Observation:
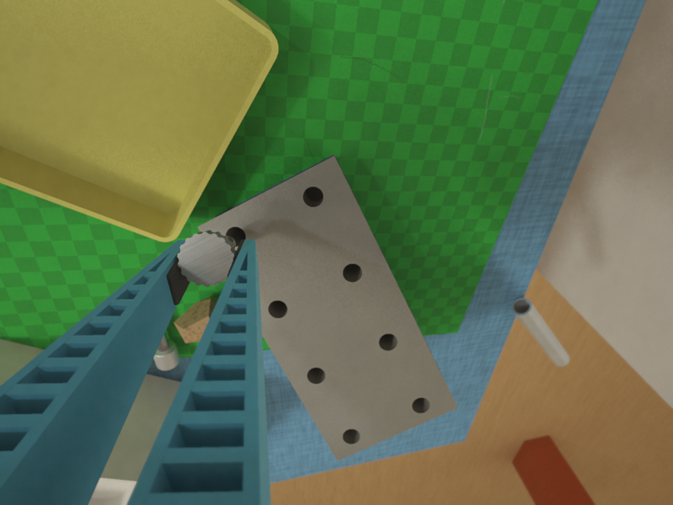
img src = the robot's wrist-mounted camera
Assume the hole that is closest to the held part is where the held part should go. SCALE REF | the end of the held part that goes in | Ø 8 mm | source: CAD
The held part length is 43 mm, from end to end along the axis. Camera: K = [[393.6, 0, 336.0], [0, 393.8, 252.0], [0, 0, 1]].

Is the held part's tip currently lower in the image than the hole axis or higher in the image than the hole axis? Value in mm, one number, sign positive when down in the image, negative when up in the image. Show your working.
Leading end at [226, 244], hole at [235, 236]
Gap along the axis ≈ 10.5 mm
Pushed straight in, it lands at [232, 239]
Its miss has a component of 2.9 px down in the image
Scale that way ≈ 2.06 px/mm
Offset = 2.9 / 2.06 = 1.4 mm
Answer: 1.4

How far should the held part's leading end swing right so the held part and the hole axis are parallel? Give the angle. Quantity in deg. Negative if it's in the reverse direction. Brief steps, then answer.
Leading end at [226, 244]
30 mm back along its center line: [213, 254]
If it were straight, that would be at [206, 261]
The difference has a component of 7.0 px right
At about 2.67 px/mm, that's 7.0 / 2.67 = 2.6 mm
Its rear end leans asin(2.6 / 30) = 5° that way, so its leading end points left
Answer: 5

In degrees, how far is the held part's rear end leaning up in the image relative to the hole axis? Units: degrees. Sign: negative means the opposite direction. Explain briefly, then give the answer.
Leading end at [226, 244]
30 mm back along its center line: [213, 254]
If it were straight, that would be at [206, 261]
The difference has a component of 6.8 px up in the image
At about 2.58 px/mm, that's 6.8 / 2.58 = 2.6 mm
Its rear end leans asin(2.6 / 30) = 5° that way, so its leading end points down in the image
Answer: 5

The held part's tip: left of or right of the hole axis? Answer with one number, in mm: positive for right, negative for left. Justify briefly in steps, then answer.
Leading end at [226, 244], hole at [235, 236]
Gap along the axis ≈ 10.5 mm
Pushed straight in, it lands at [232, 239]
Its miss has a component of 3.4 px left
Scale that way ≈ 2.11 px/mm
Offset = 3.4 / 2.11 = 1.6 mm
Answer: -1.6
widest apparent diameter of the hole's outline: 21 px
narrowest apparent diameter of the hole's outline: 19 px
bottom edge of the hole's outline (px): [236, 246]
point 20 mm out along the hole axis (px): [224, 245]
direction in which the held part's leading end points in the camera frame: [-0.11, -0.15, 0.98]
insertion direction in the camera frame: [-0.02, -0.23, 0.97]
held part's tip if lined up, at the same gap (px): [230, 241]
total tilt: 7°
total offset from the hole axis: 2.1 mm
